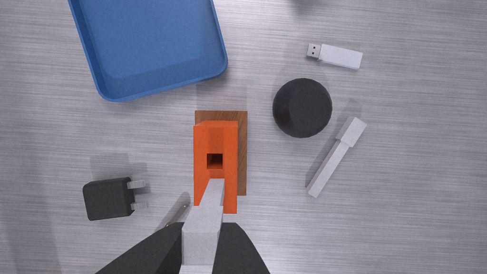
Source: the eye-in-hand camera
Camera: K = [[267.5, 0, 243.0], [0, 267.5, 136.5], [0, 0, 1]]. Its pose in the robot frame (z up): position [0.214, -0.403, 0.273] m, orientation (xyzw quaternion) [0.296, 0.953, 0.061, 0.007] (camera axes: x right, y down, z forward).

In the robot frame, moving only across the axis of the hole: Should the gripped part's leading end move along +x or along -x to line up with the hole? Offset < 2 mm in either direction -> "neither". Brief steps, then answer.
Move right ≈ -6.9 mm, along [-0.62, 0.79, 0.00]
Move to the far side ≈ -15.5 mm, along [0.79, 0.62, 0.00]
x: -6.9 × -0.62 + -15.5 × 0.79 = -8.0 mm
Answer: -x
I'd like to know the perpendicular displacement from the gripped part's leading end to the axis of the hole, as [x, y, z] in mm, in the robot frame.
[-7.9, -15.0, 0.0]
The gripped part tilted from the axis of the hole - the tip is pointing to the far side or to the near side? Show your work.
If it were straight, the gripped part would be seen about 18° from end-on
It's seen about 16° from end-on
Its tail end leans 18 - 16 = 2° to the near side, so its tip points to the far side
Answer: Far side
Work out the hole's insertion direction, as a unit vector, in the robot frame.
[0.00, 0.00, -1.00]
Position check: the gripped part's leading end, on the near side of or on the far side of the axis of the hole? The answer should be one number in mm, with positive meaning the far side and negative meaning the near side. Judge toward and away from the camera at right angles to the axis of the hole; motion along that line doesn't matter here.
15.5
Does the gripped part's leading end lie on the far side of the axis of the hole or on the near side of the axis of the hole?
Far side
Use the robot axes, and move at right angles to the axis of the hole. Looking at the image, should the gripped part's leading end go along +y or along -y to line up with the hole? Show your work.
Move right ≈ -6.9 mm, along [-0.62, 0.79, 0.00]
Move to the far side ≈ -15.5 mm, along [0.79, 0.62, 0.00]
y: -6.9 × 0.79 + -15.5 × 0.62 = -15.1 mm
Answer: -y
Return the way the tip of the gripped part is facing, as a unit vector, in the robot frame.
[0.02, 0.03, -1.00]
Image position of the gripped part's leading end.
[217, 185]
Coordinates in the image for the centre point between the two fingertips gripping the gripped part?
[205, 227]
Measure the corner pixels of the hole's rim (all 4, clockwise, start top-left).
[206, 153], [222, 154], [222, 169], [206, 169]
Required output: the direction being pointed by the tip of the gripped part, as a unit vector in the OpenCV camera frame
[-0.03, -0.08, 1.00]
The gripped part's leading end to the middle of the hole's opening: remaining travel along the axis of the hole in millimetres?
Can't tell exactly when looking along the axis: about 0 to 14 mm. A look from the side would settle it.
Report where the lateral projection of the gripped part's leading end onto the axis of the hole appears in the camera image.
[214, 162]
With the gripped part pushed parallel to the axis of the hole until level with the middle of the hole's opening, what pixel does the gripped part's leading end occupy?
[217, 184]
